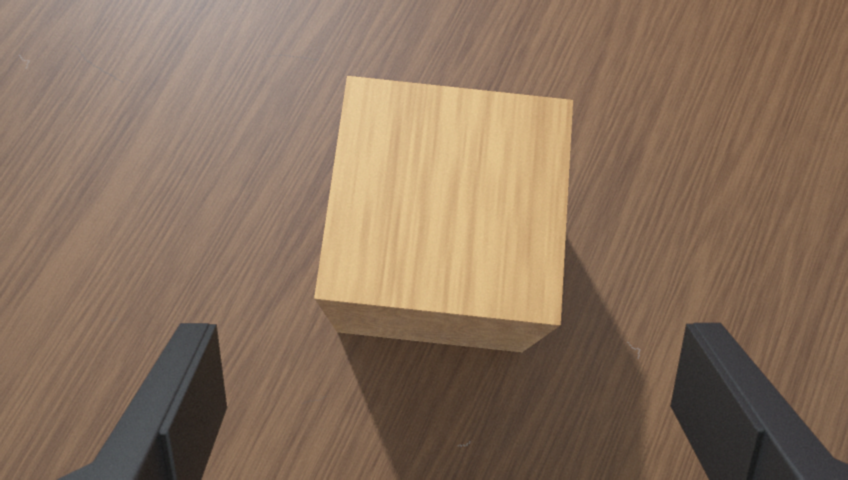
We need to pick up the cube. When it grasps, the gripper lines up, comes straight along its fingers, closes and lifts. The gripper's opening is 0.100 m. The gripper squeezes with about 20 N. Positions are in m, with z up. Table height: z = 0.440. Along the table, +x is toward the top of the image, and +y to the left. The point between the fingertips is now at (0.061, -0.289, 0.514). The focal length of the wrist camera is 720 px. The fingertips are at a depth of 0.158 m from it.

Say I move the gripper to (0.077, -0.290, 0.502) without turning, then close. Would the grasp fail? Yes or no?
Yes
